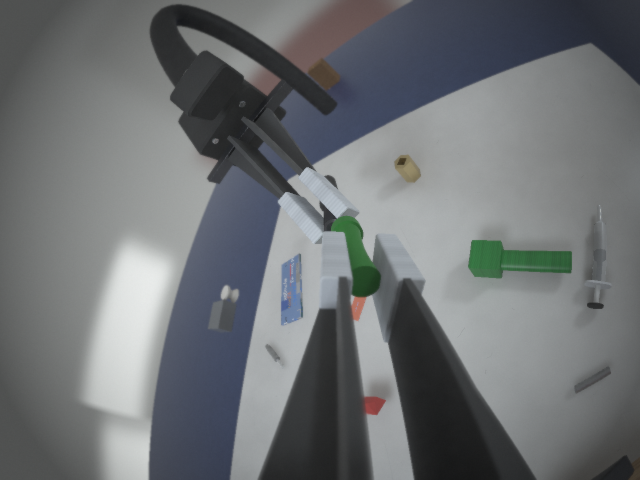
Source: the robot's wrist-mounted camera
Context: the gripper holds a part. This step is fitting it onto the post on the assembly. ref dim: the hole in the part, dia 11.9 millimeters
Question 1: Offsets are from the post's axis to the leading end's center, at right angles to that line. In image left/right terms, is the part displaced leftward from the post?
No

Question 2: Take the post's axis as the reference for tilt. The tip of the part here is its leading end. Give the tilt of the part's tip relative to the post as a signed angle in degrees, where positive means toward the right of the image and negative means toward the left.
-2°

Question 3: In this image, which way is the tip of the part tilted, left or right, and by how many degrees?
Left, 2 degrees

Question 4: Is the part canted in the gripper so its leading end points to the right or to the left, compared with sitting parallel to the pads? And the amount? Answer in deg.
3° left

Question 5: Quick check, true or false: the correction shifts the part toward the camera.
True

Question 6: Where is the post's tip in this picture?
[333, 229]

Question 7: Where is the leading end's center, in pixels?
[345, 229]

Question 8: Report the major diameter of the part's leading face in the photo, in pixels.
30

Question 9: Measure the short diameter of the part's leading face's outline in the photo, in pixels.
28

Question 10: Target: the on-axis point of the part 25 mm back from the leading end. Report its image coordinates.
[352, 248]

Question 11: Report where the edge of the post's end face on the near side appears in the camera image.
[332, 222]

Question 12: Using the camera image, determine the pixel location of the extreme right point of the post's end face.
[340, 227]

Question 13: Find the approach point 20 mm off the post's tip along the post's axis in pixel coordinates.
[335, 243]

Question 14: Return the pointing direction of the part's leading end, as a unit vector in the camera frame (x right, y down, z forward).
[-0.03, -0.38, 0.93]

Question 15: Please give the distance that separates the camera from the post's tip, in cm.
14.2 cm

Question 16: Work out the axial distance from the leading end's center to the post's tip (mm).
0

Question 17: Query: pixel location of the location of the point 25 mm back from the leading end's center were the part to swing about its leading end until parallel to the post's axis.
[350, 248]

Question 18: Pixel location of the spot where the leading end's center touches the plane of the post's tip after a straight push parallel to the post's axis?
[345, 229]
